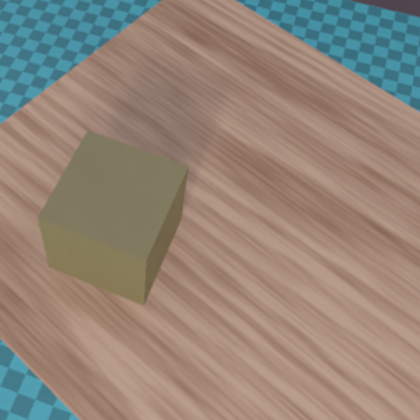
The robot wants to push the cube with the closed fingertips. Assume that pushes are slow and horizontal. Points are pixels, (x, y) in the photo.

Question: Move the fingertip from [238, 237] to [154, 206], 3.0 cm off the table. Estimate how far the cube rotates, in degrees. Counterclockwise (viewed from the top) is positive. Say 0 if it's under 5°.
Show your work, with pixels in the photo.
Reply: In the photo, it goes mostly left.
The center of mass is at [115, 218].
The push's line passes above the center of mass.
Pushing left, above the center of mass, turns it counterclockwise.
Answer: 20
